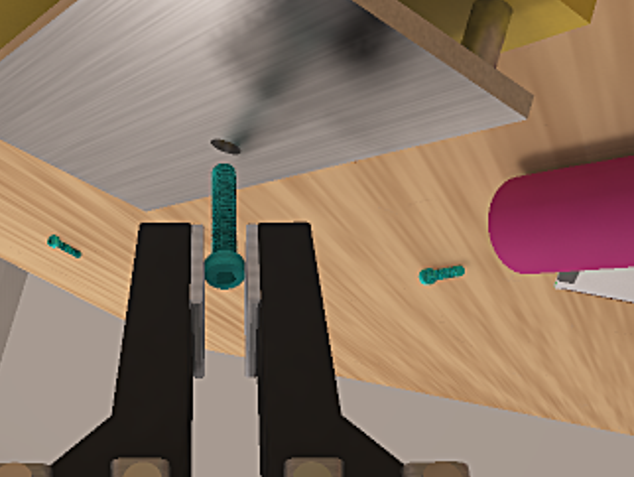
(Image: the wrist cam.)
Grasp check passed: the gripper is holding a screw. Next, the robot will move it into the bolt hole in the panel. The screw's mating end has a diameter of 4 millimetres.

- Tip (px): (223, 171)
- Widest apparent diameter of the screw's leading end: 24 px
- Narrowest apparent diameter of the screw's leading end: 17 px
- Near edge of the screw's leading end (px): (225, 162)
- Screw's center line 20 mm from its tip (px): (224, 263)
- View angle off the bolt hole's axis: 70°
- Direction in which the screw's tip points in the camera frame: [0.00, -0.78, 0.63]
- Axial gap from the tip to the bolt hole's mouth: 3 mm
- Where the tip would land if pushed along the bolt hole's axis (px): (228, 157)
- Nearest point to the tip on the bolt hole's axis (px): (220, 160)
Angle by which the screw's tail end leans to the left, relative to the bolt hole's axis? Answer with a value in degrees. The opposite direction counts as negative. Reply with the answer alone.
-14
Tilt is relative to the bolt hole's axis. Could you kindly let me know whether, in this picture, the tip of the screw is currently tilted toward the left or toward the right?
The tip is tilted toward the left.
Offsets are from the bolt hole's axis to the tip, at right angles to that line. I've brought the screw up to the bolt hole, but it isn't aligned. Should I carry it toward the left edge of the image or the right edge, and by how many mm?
The left edge, 1 mm
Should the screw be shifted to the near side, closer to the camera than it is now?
Yes
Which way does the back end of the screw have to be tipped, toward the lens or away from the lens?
Away from the lens
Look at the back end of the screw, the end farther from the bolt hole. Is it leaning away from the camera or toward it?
Toward it
